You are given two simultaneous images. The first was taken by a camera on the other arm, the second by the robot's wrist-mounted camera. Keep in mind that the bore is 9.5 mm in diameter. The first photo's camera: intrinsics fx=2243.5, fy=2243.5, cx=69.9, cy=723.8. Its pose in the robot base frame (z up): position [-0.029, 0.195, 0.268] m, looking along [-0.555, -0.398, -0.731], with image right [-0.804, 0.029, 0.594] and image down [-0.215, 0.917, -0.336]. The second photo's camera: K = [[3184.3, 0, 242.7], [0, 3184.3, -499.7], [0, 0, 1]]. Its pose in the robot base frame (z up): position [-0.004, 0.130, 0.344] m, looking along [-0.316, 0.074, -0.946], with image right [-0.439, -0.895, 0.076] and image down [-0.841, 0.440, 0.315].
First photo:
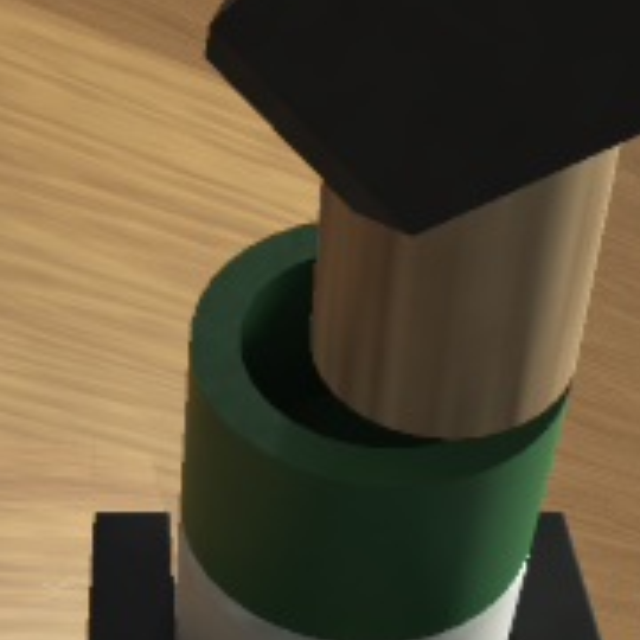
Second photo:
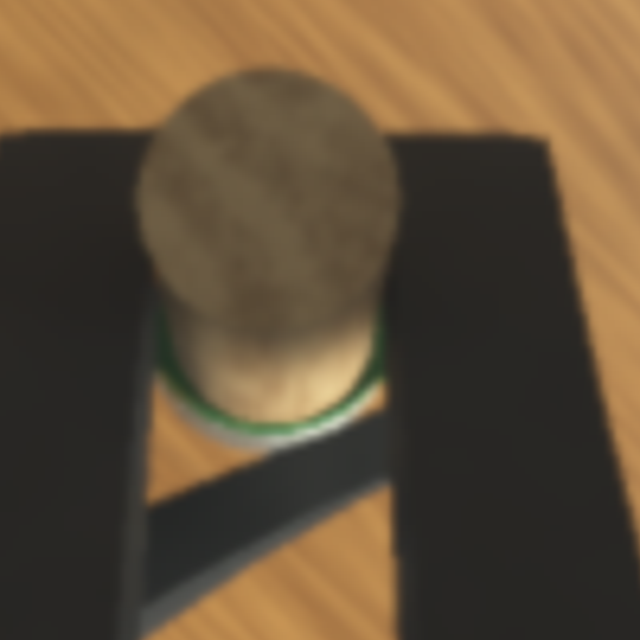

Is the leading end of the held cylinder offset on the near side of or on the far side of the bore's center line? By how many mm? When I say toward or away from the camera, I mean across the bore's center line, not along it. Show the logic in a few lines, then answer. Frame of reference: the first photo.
Leading end at [443, 341], bore at [380, 345]
Gap along the axis ≈ 1.0 mm
Pushed straight in, it lands at [439, 363]
Its miss has a component of 9.4 px to the near side
Scale that way ≈ 21.04 px/mm
Offset = 9.4 / 21.04 = 0.4 mm
Final answer: 0.4 mm to the near side
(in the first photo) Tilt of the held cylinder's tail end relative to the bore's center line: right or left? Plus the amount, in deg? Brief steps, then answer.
Leading end at [443, 341]
10 mm back along its center line: [476, 94]
If it were straight, that would be at [488, 92]
The difference has a component of 12.1 px left
At about 34.41 px/mm, that's 12.1 / 34.41 = 0.4 mm
Its tail end leans asin(0.4 / 10) = 2° that way, so its leading end points right
Final answer: 2° left
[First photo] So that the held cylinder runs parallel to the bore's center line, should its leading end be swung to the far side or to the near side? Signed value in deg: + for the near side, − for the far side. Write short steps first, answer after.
Leading end at [443, 341]
10 mm back along its center line: [476, 94]
If it were straight, that would be at [488, 92]
The difference has a component of 2.7 px to the near side
At about 21.58 px/mm, that's 2.7 / 21.58 = 0.1 mm
Its tail end leans asin(0.1 / 10) = 1° that way, so its leading end points to the far side
Final answer: 1
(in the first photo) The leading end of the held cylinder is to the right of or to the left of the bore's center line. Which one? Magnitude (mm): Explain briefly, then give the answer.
Leading end at [443, 341], bore at [380, 345]
Gap along the axis ≈ 1.0 mm
Pushed straight in, it lands at [439, 363]
Its miss has a component of 60.8 px right
Scale that way ≈ 30.17 px/mm
Offset = 60.8 / 30.17 = 2.0 mm
Final answer: 2.0 mm right
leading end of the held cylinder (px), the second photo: [272, 318]
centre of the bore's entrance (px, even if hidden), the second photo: [273, 272]
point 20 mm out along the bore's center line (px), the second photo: [281, 217]
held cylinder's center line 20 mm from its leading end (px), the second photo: [270, 252]
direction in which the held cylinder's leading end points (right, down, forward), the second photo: [0.01, 0.36, 0.93]
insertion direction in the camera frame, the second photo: [-0.01, 0.33, 0.94]
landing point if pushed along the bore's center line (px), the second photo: [271, 321]
